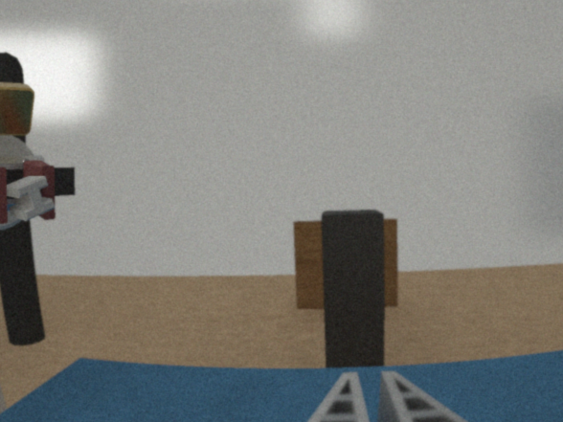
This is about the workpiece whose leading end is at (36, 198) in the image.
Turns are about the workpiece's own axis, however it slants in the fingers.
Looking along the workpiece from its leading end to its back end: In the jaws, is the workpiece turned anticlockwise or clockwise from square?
anticlockwise

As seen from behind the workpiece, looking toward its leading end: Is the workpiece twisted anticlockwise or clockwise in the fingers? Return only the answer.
clockwise
